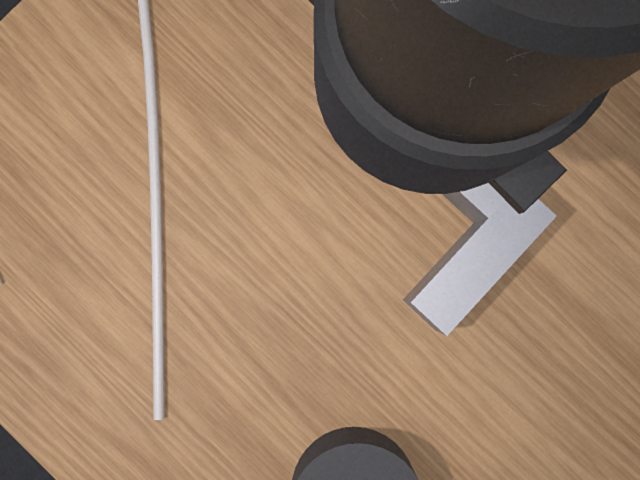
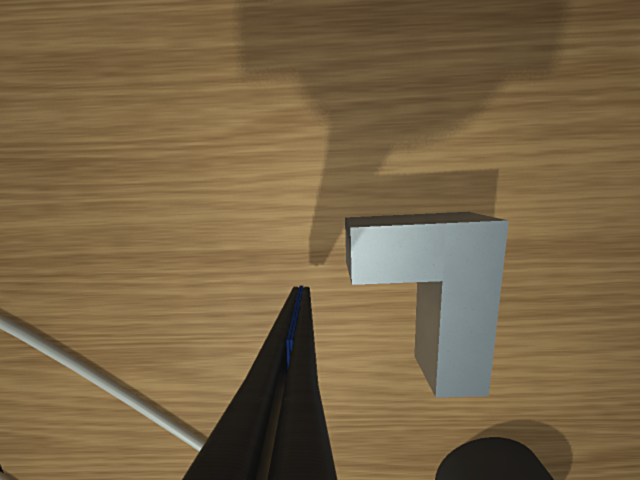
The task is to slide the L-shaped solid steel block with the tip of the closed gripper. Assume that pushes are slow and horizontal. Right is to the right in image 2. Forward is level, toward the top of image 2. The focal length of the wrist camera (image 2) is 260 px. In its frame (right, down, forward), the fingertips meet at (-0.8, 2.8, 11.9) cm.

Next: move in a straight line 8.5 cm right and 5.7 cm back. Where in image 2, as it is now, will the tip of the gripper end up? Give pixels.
(472, 406)

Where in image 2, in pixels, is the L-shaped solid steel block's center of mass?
(433, 284)

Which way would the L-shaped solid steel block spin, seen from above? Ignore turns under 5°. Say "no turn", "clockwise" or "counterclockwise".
counterclockwise

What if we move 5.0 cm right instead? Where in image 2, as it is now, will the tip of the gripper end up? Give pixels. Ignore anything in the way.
(410, 301)

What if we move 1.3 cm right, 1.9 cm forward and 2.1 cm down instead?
(329, 249)

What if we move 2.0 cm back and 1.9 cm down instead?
(305, 318)

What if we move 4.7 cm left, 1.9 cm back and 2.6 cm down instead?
(223, 310)

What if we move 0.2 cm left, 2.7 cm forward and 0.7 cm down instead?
(297, 239)
